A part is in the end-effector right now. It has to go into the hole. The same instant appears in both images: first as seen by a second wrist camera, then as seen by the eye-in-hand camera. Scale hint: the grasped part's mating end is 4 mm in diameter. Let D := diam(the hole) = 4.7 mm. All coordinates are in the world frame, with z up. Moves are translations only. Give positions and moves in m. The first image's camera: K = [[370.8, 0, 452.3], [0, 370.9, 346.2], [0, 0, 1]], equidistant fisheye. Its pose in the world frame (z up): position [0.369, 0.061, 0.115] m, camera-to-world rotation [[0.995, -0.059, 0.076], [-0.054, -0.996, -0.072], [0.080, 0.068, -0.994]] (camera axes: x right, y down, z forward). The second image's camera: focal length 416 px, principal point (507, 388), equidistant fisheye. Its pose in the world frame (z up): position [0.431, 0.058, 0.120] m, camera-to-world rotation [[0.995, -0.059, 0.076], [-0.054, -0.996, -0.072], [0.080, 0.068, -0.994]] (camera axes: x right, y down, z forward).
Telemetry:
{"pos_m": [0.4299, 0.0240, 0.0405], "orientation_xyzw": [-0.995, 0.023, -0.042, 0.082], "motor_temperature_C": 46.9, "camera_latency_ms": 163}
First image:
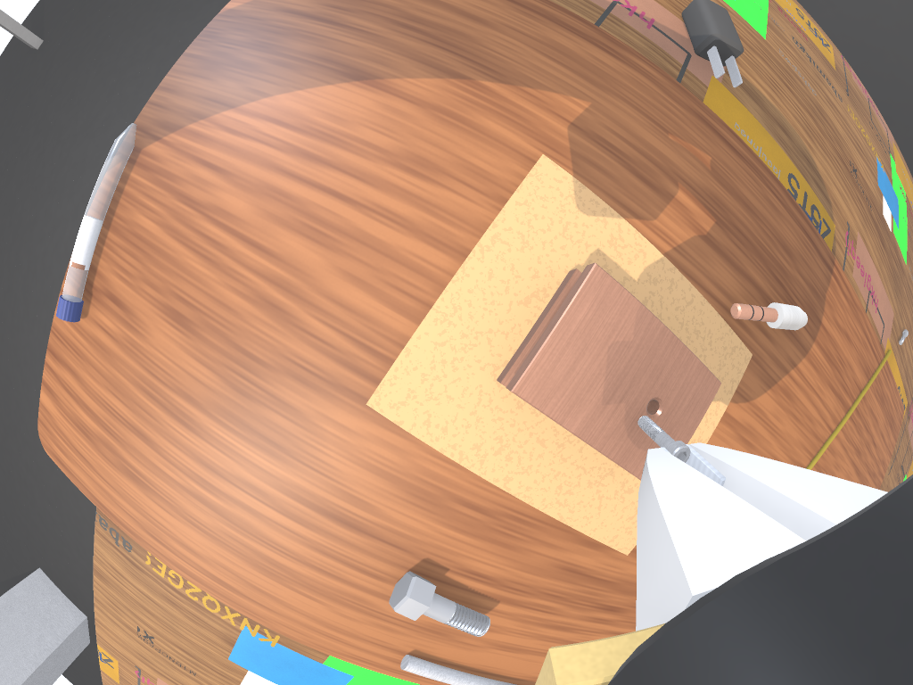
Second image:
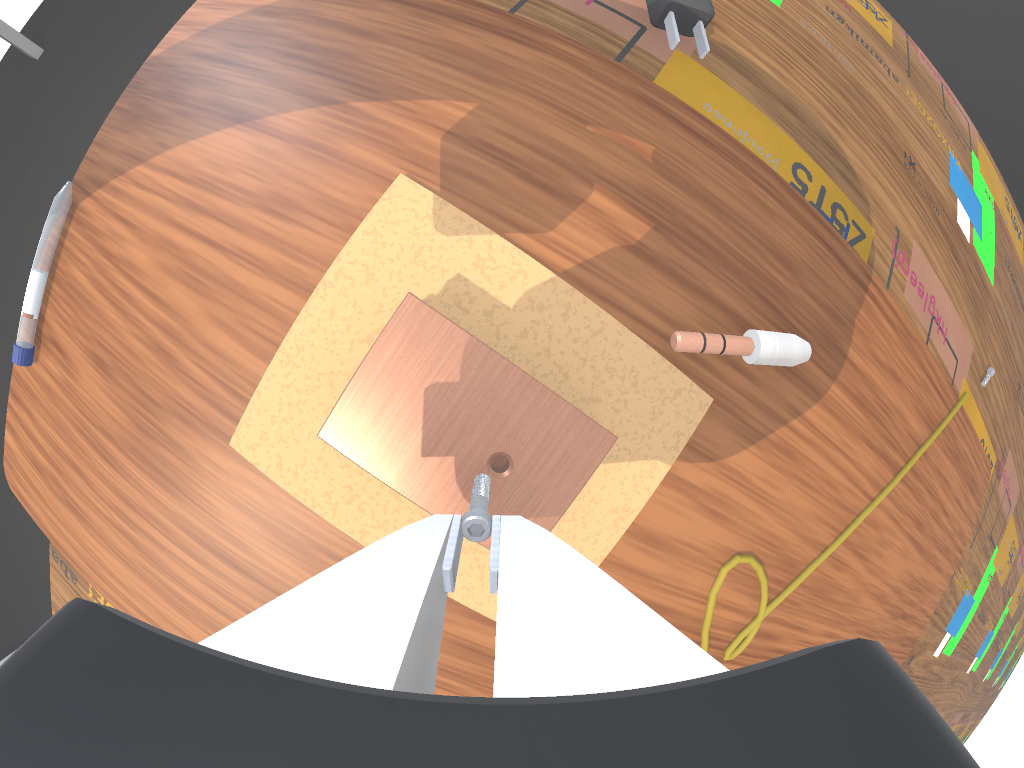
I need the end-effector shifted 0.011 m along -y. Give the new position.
[0.4299, 0.0130, 0.0405]

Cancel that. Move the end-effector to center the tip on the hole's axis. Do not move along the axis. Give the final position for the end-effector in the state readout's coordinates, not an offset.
[0.4344, 0.0275, 0.0405]
